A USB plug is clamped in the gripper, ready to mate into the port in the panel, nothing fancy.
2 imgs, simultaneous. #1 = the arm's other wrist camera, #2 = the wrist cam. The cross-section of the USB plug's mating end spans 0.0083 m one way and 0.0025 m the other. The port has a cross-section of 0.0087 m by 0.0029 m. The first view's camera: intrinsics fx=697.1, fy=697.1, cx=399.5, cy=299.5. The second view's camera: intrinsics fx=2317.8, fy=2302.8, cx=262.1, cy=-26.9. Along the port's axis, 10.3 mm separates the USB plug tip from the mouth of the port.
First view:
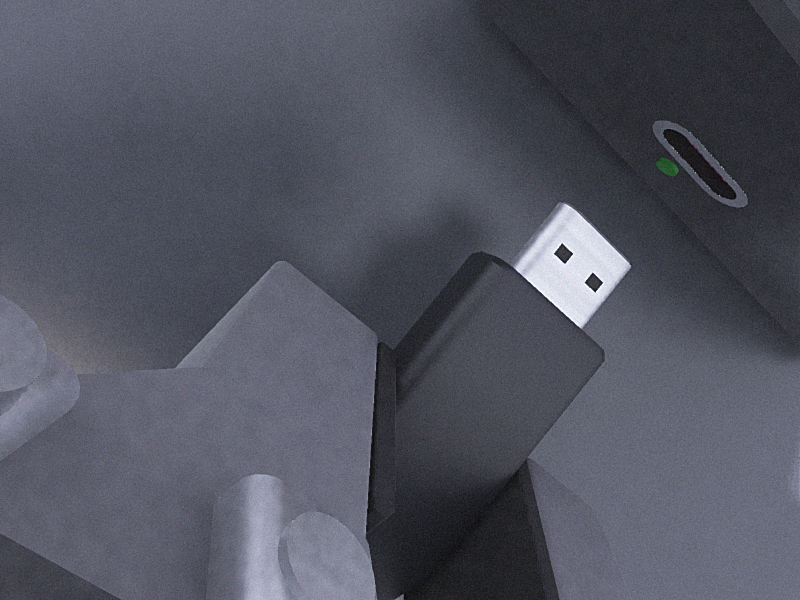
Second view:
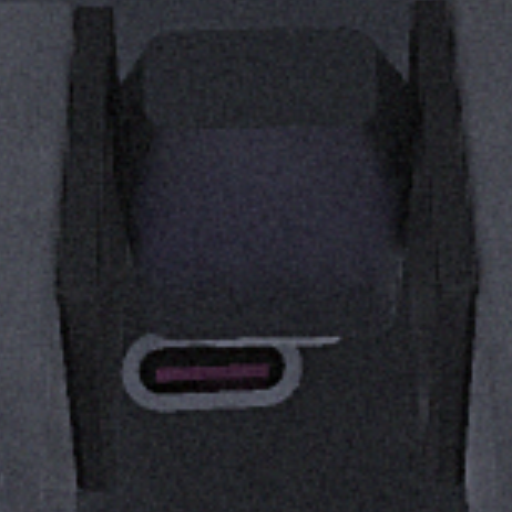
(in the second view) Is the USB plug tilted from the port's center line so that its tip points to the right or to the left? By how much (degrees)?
1° right
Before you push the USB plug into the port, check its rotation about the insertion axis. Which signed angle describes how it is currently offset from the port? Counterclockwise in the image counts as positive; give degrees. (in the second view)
-2°
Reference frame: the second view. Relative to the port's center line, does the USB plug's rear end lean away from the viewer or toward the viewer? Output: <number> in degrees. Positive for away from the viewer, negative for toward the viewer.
0
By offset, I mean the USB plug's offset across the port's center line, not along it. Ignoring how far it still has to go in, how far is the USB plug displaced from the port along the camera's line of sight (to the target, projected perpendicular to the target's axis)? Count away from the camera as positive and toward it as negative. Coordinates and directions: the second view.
-0.7 mm
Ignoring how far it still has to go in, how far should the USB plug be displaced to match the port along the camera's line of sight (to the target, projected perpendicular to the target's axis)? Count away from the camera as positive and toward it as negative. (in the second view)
+0.7 mm
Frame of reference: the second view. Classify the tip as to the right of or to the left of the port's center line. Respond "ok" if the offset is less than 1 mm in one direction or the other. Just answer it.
right
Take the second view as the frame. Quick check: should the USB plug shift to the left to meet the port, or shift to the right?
It should shift to the left.
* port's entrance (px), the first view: (700,164)
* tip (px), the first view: (596,233)
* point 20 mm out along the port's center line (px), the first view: (546,351)
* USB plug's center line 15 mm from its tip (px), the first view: (479,380)
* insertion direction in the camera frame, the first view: [0.64, -0.77, 0.02]
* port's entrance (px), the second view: (211,368)
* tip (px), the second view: (272,324)
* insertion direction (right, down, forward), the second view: [0.01, 0.44, 0.90]
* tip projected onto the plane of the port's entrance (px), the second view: (273,377)
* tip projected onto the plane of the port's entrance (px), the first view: (678,134)
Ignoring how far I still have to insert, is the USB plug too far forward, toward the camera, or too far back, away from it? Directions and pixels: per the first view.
It's too far forward.
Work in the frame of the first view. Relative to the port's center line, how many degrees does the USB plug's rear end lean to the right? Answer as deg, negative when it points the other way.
1
